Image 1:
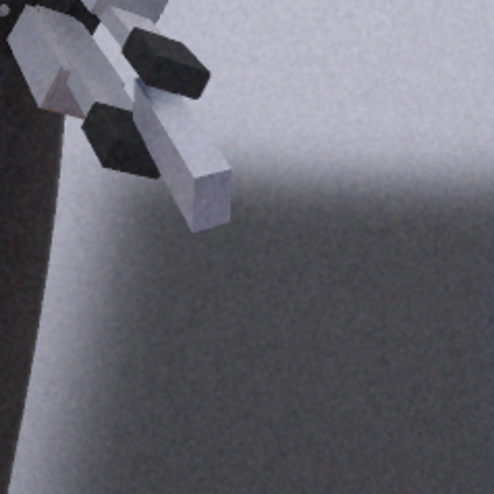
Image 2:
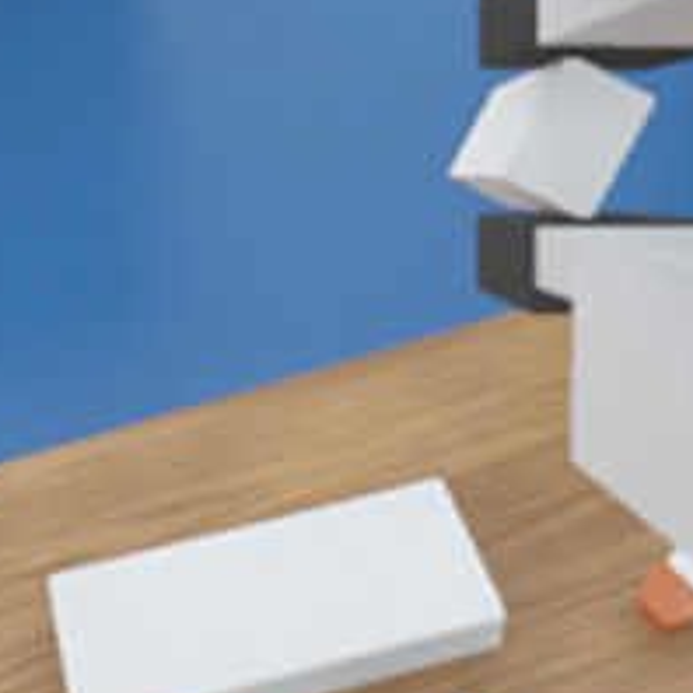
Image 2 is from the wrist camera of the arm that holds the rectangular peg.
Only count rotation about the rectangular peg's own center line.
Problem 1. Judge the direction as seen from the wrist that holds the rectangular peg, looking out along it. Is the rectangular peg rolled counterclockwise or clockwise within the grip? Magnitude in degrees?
Clockwise, 28°
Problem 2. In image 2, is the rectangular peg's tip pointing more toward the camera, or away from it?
Away
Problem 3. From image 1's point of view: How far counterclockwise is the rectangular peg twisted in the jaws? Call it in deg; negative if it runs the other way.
28
